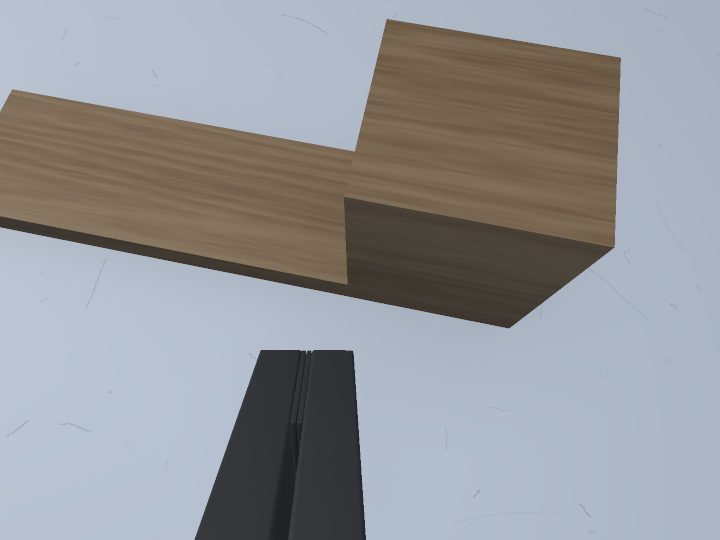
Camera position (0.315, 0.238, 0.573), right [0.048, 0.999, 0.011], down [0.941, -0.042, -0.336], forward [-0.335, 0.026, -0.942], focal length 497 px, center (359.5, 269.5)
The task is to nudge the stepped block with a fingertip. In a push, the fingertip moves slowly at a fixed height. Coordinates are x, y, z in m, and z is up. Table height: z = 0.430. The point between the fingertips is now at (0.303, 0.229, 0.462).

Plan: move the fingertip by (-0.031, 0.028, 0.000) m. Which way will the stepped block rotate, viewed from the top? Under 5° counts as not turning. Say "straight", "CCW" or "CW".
CCW

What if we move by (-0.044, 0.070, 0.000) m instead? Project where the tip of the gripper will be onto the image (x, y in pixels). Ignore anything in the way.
(584, 197)

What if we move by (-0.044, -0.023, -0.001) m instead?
(213, 212)
